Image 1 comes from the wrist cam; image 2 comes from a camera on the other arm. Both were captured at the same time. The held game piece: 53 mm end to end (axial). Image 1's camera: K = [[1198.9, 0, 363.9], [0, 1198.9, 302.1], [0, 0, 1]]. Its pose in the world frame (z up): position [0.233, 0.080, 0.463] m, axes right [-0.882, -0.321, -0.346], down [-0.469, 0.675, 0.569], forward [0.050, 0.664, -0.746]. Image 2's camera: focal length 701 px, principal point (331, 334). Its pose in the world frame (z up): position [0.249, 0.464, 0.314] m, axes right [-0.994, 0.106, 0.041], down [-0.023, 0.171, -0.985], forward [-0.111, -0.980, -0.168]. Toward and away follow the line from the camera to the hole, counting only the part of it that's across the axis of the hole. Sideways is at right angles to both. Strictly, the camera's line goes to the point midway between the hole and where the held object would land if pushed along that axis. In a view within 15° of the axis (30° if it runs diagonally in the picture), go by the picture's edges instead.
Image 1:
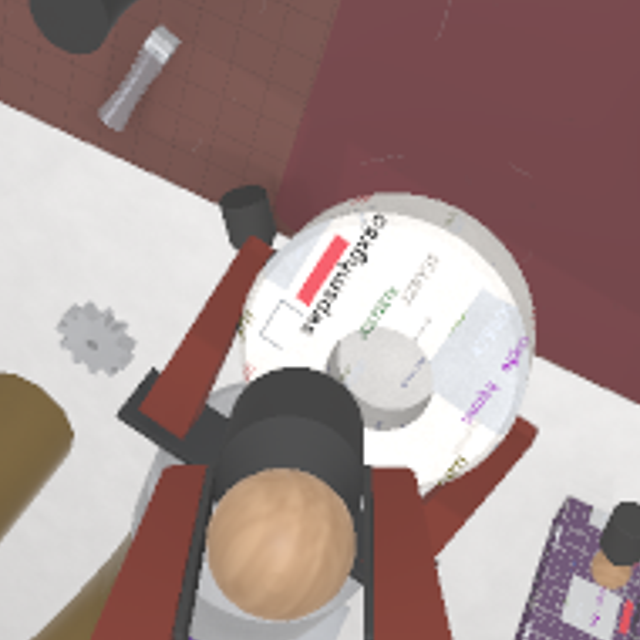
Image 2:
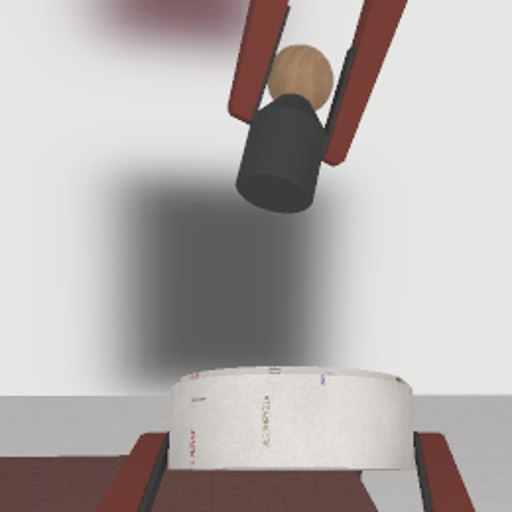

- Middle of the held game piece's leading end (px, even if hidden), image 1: (296, 429)
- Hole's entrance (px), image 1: (378, 379)
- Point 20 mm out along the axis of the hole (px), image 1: (360, 411)
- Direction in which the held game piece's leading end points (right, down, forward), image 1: [0.00, -0.29, 0.96]
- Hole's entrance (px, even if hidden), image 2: (301, 381)
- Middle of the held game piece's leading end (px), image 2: (274, 194)
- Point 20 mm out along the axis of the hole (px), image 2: (302, 312)
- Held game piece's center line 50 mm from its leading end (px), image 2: (304, 61)
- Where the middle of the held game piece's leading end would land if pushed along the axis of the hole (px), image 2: (270, 385)
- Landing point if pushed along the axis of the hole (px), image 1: (363, 329)
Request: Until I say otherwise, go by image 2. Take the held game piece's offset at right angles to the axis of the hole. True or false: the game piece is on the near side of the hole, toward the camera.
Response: False
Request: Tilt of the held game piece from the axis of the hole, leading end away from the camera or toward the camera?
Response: Toward
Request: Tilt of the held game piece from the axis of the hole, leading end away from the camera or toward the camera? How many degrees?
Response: Toward, 6°
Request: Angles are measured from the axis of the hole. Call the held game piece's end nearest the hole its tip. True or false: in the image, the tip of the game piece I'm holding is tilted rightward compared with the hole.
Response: False
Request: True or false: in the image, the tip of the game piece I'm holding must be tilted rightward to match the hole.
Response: True
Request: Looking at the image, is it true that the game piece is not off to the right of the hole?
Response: Yes
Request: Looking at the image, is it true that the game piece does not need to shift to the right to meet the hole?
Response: No
